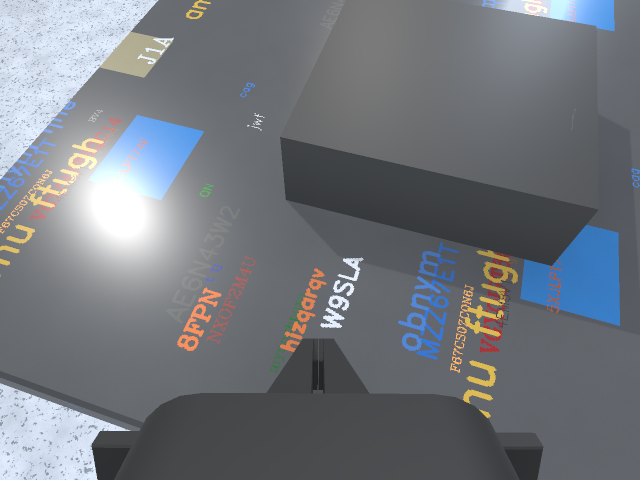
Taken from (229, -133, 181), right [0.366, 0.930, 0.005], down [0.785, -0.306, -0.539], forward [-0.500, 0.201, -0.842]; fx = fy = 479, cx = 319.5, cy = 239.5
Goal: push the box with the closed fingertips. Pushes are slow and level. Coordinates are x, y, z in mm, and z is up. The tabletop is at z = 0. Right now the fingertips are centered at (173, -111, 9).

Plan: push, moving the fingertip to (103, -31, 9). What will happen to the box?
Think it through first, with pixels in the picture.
The push goes from (318, 352) to (421, 161).
In the picture, it goes mostly up.
The center of mass is at (443, 111). Projected to the push's height, it's at (437, 130).
The push's line passes through the center of mass.
Pushing up, through the center of mass, slides it with almost no turn.
Answer: It slides along with almost no turn.
